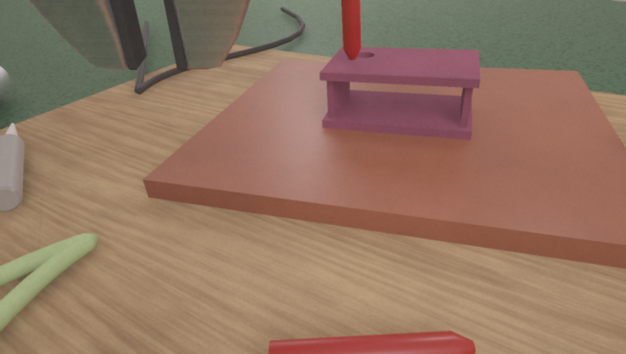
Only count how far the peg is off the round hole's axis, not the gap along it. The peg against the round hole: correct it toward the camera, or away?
away
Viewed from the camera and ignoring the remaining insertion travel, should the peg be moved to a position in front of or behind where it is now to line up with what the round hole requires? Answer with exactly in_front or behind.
behind
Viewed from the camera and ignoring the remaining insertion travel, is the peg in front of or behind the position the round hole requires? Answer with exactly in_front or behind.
in_front
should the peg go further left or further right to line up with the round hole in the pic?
further right
